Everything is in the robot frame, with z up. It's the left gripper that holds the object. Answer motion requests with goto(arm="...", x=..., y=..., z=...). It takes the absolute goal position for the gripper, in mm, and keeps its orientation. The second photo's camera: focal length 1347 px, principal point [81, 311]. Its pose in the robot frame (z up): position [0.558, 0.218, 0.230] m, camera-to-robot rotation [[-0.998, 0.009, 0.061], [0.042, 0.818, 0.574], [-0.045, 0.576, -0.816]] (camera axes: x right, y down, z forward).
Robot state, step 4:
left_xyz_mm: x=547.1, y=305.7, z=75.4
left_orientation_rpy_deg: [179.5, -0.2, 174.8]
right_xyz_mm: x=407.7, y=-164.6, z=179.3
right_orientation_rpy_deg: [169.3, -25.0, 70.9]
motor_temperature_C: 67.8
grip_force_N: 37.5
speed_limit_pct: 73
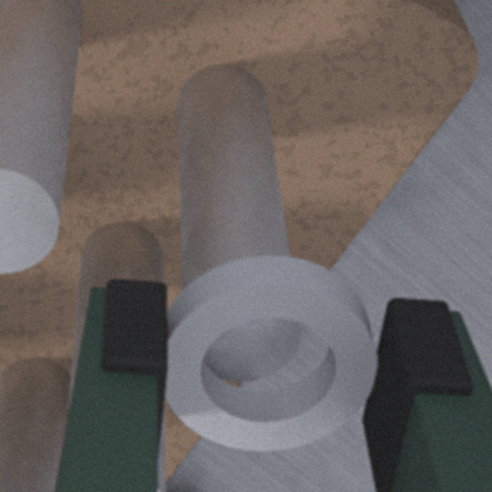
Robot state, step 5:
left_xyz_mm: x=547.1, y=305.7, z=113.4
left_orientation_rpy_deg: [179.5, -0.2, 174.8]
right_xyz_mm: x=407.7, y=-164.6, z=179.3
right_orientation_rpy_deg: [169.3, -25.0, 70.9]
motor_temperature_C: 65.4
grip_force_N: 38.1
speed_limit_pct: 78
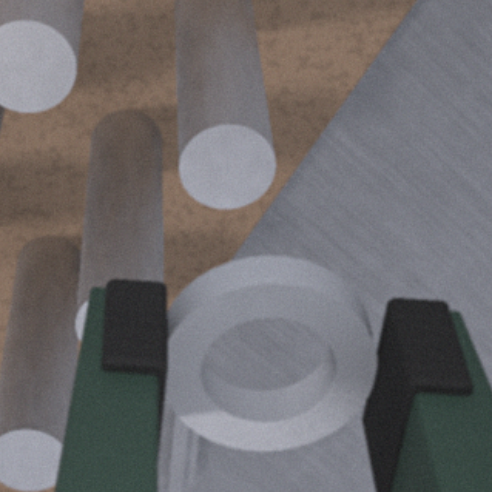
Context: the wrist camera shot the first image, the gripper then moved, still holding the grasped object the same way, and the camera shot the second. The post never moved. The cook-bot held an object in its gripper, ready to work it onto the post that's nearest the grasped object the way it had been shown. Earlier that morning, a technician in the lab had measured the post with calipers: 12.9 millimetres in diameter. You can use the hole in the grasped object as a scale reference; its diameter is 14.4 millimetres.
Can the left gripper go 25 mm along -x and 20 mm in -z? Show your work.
Now at x=547.1, y=305.7, z=113.4
Move by x=-25.0, y=0.0, z=-20.0
x: 547.1 - 25.0 = 522.1
y: 305.7 + 0.0 = 305.7
z: 113.4 - 20.0 = 93.4
Answer: goto(arm="left", x=522.1, y=305.7, z=93.4)
